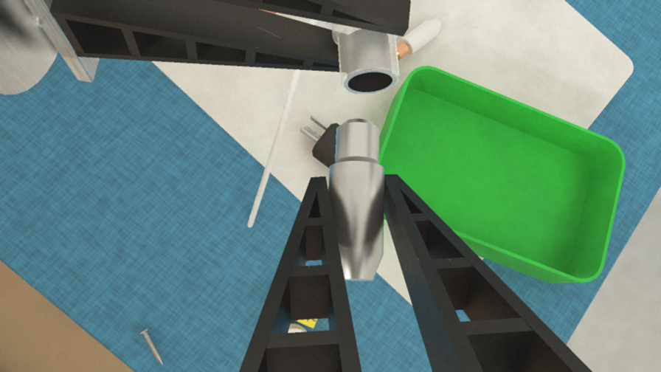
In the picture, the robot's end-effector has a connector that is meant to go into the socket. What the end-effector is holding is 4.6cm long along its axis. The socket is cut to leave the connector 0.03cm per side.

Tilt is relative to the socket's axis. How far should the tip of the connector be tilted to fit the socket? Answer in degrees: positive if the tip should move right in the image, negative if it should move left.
-5°

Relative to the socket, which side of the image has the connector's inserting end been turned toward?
Right

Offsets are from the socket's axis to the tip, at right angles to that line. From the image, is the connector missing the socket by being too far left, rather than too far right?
Yes

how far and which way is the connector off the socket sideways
4.6 mm left

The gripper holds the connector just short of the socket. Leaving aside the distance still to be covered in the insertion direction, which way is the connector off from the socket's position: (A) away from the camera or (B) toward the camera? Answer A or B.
A

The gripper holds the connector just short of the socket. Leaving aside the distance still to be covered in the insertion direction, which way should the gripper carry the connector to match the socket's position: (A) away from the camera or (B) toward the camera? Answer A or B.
B
